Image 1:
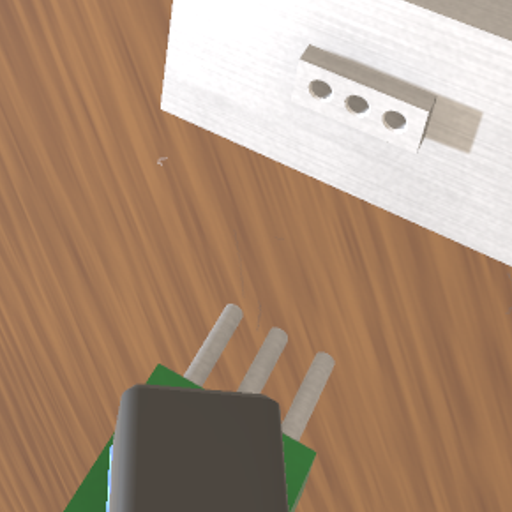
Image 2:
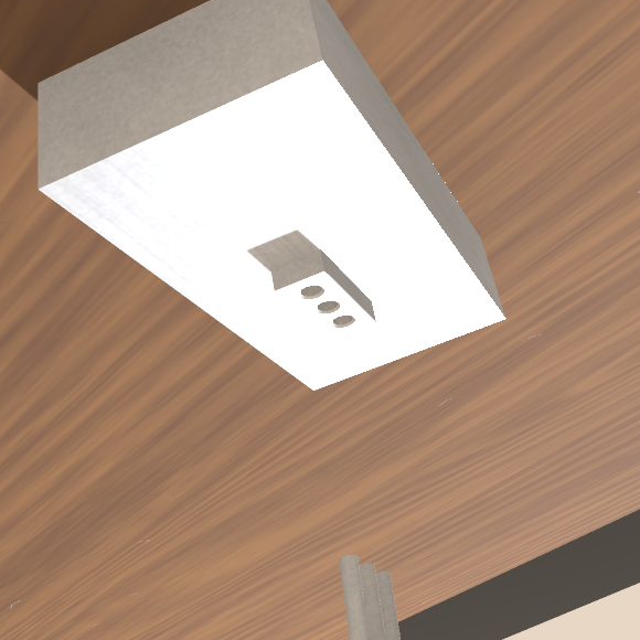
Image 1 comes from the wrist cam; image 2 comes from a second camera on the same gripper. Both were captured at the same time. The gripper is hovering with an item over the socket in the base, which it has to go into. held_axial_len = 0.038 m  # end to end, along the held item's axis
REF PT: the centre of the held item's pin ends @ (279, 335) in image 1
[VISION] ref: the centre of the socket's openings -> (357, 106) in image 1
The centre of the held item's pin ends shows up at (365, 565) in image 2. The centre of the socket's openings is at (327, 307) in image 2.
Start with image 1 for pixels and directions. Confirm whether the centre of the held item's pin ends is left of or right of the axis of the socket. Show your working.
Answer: Tip at (279, 335), socket at (357, 106)
Gap along the axis ≈ 36.1 mm
Pushed straight in, it lands at (391, 121)
Its miss has a component of 37.3 px right
Scale that way ≈ 8.09 px/mm
Offset = 37.3 / 8.09 = 4.6 mm
Answer: right
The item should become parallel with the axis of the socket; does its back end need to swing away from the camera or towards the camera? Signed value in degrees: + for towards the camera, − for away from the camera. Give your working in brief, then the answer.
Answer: If it were straight, the item would be seen about 54° from end-on
It's seen about 52° from end-on
Its back end leans 54 - 52 = 2° towards the camera, so its tip points away from the camera
Answer: -2
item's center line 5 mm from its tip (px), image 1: (259, 372)
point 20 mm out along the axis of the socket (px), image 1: (297, 209)
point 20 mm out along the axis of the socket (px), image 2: (354, 443)
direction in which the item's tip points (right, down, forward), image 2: [-0.16, -0.83, 0.53]
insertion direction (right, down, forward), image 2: [-0.21, -0.82, 0.54]
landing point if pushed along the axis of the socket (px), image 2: (314, 293)
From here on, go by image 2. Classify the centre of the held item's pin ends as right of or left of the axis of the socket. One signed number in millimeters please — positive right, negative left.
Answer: -1.4
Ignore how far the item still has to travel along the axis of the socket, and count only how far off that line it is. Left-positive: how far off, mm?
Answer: 1.4 mm
